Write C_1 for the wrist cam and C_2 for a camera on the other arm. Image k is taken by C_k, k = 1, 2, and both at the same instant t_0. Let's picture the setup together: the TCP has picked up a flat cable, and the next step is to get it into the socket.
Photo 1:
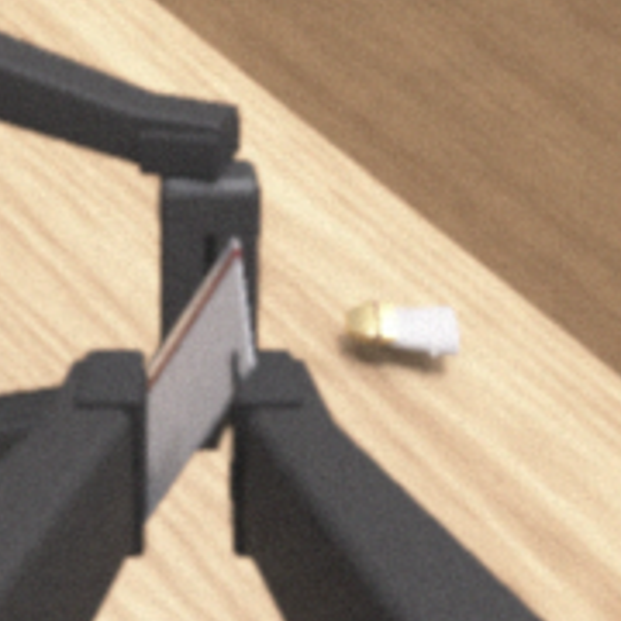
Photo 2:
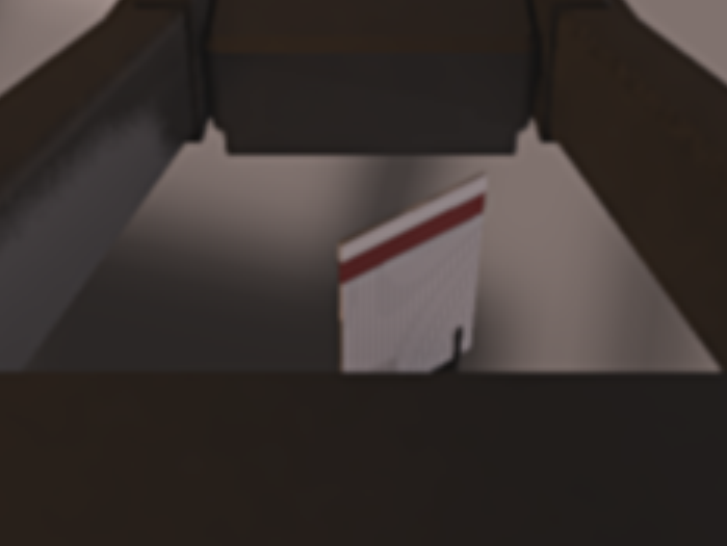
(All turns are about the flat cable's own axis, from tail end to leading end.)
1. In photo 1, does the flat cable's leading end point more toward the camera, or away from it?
Away
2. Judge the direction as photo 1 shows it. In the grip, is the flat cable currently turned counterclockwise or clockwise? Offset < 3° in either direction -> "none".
Clockwise
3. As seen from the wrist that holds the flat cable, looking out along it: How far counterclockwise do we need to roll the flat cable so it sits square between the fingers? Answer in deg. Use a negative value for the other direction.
31
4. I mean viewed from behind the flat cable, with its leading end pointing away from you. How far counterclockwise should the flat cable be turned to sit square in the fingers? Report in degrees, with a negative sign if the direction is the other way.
31
